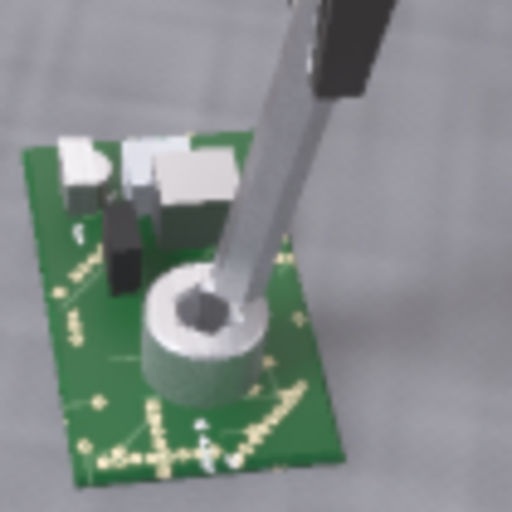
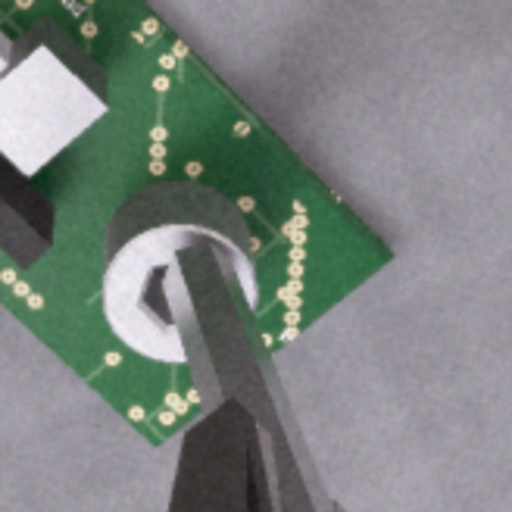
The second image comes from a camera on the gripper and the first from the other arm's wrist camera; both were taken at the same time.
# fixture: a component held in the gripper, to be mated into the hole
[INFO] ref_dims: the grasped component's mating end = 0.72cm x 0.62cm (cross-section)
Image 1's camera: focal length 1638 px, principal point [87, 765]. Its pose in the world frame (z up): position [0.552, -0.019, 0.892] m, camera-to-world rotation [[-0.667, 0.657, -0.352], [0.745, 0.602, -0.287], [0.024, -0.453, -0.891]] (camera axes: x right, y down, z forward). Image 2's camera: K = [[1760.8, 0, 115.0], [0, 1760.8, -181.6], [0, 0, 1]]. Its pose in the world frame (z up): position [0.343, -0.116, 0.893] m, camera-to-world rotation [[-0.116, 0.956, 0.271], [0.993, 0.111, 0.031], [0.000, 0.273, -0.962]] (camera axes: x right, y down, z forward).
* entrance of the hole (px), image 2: [180, 296]
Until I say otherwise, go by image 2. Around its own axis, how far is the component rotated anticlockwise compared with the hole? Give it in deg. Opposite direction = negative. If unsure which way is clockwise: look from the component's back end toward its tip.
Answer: -1
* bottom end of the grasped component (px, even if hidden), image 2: [197, 272]
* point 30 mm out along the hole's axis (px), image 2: [192, 490]
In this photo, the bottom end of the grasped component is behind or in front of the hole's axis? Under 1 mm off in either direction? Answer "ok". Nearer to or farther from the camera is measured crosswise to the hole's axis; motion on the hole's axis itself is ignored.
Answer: in front
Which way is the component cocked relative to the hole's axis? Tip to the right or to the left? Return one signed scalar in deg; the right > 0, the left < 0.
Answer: -7
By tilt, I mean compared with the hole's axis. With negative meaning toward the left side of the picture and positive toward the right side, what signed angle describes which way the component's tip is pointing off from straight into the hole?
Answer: -7°
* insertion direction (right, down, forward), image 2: [0.00, -0.27, 0.96]
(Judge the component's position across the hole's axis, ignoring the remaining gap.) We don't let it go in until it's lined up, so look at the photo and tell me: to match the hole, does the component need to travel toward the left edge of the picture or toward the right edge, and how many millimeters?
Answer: Toward the left edge, 2 mm
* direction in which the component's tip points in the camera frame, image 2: [-0.12, -0.20, 0.97]
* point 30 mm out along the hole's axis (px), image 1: [232, 111]
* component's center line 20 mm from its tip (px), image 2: [235, 376]
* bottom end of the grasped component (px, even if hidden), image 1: [235, 286]
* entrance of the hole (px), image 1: [207, 308]
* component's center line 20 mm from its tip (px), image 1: [278, 161]
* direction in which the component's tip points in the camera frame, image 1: [-0.16, 0.44, 0.88]
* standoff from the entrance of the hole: 2 mm
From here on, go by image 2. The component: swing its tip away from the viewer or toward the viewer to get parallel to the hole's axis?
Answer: toward
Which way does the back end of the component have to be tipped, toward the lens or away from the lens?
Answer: Away from the lens
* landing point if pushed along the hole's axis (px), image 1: [234, 296]
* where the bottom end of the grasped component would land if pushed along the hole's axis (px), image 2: [196, 263]
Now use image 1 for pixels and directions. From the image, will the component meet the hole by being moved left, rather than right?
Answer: Yes
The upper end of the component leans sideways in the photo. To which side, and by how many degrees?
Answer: Right, 8°
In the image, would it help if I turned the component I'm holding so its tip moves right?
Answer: Yes
